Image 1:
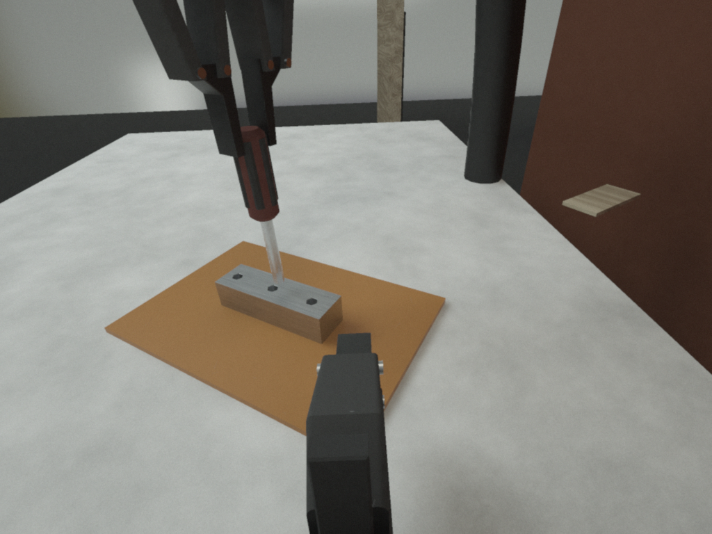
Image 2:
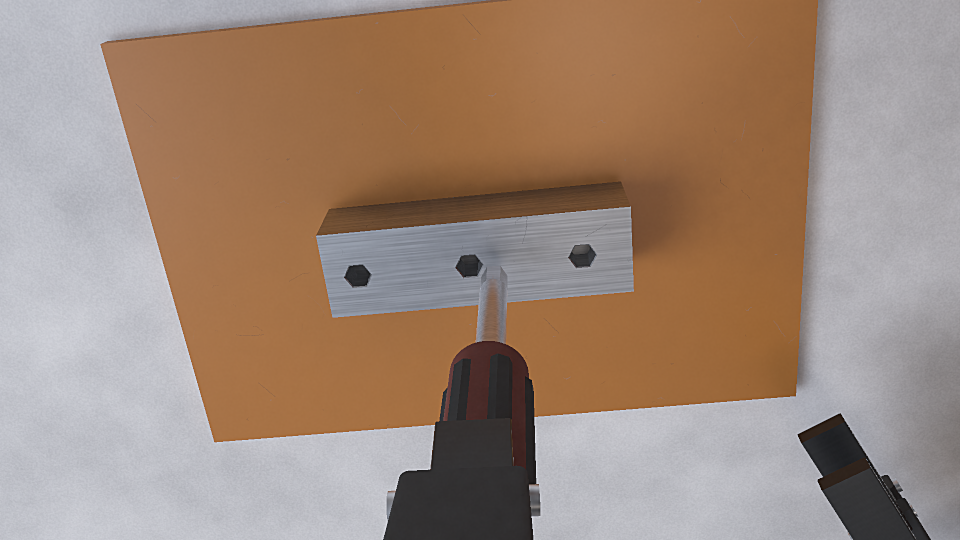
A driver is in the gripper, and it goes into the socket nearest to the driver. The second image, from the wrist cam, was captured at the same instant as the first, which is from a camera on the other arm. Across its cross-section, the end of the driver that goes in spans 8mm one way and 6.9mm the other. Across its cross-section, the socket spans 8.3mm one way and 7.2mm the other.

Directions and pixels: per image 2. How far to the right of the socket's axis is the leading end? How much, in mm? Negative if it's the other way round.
8

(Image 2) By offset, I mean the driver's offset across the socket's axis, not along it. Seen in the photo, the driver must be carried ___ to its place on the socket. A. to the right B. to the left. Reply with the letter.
B

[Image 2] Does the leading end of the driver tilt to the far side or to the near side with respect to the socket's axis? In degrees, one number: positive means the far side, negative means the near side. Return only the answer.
-1.2

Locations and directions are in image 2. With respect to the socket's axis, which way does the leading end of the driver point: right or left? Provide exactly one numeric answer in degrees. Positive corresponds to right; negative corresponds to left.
1.2

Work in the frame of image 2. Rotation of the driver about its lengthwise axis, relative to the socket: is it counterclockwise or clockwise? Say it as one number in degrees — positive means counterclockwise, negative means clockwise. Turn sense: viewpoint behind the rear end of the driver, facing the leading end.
-2.8

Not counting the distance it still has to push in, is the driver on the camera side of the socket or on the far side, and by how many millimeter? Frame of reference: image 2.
On the camera side, 1 mm.

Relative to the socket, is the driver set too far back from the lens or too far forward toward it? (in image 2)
Too far forward toward the lens, 1 mm.
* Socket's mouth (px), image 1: x=272, y=288
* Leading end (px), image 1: x=279, y=281
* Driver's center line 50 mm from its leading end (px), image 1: x=265, y=218
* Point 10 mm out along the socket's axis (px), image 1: x=270, y=277
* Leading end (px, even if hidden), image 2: x=494, y=275
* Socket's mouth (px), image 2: x=469, y=266
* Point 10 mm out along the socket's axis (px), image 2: x=468, y=280
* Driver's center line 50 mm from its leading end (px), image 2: x=489, y=365
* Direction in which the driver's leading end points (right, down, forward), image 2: [0.04, -0.44, 0.90]
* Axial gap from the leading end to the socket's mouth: 8 mm
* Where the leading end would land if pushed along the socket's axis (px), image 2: x=494, y=264
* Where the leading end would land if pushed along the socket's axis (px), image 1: x=281, y=291

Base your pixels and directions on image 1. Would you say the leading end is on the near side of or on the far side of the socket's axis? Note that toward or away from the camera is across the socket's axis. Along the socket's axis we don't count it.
Near side

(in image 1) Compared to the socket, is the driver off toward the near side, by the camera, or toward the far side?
Toward the near side, 5 mm.
